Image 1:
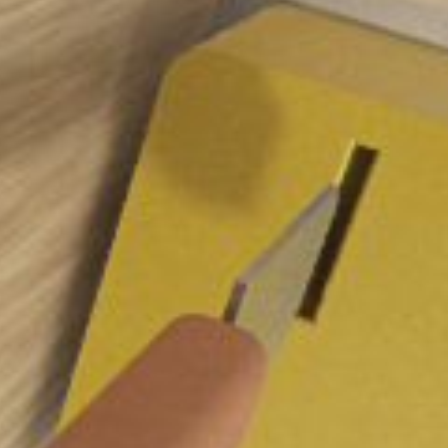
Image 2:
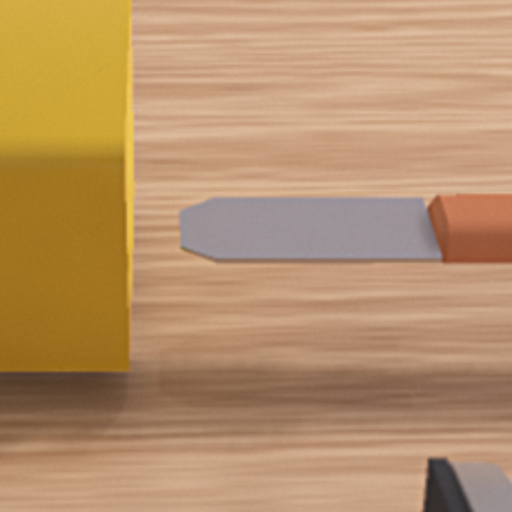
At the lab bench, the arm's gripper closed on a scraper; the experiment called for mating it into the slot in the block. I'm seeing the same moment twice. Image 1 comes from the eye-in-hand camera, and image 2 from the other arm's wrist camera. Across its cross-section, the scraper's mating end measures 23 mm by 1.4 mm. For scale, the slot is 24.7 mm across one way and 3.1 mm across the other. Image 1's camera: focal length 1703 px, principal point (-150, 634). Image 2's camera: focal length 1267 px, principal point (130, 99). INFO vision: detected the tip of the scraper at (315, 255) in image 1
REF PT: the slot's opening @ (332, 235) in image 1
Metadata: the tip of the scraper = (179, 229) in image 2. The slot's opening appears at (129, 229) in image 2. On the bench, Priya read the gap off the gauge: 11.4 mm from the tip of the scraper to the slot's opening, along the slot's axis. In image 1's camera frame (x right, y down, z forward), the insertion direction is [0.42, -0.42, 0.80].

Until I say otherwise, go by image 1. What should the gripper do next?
It's lined up and straight, so slide it straight in.
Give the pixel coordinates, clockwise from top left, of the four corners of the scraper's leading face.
(331, 205), (336, 207), (300, 304), (295, 302)
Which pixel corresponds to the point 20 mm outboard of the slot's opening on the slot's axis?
(301, 272)
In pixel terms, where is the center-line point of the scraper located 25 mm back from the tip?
(272, 305)
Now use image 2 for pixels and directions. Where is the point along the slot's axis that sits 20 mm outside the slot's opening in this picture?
(218, 229)
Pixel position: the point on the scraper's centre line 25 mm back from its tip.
(291, 229)
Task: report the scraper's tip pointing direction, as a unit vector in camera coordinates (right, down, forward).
[-1.00, 0.01, 0.02]
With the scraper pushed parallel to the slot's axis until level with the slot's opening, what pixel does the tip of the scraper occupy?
(129, 229)
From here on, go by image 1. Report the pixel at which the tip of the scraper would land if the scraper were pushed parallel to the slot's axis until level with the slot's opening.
(332, 235)
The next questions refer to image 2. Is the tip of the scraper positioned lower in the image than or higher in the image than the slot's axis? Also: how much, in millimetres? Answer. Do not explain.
0.0 mm
